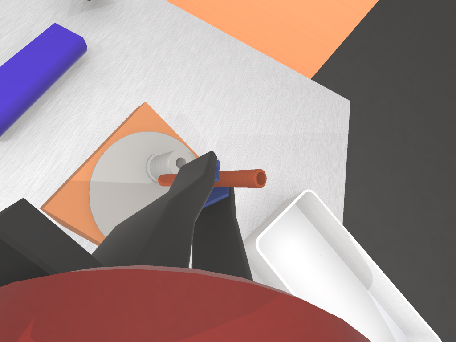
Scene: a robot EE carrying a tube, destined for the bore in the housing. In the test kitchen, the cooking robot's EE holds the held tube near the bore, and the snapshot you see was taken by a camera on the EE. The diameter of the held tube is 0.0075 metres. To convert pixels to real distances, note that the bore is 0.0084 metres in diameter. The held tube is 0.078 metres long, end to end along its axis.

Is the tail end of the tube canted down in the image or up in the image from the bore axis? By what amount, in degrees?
Down, 4 deg
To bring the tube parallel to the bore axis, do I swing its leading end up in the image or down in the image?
Down
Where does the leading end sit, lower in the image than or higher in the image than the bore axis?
Lower
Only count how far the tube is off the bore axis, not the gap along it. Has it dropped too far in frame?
Yes
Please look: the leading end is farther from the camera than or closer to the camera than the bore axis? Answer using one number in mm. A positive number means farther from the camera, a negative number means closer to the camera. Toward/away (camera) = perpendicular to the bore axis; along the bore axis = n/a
-20.1
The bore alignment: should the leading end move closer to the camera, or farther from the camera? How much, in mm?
Farther, 20.1 mm
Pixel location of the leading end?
x=163, y=180
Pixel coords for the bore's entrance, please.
x=181, y=163
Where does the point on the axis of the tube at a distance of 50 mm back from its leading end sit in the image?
x=214, y=179
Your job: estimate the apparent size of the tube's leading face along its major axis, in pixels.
12 px
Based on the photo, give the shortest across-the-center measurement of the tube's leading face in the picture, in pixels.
11 px
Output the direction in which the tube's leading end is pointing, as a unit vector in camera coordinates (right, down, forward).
[-0.68, 0.03, 0.73]
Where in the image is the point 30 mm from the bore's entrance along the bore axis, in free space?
x=207, y=157
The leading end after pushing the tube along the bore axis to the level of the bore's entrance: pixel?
x=157, y=181
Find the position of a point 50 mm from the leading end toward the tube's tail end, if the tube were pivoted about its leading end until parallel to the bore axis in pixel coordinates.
x=214, y=172
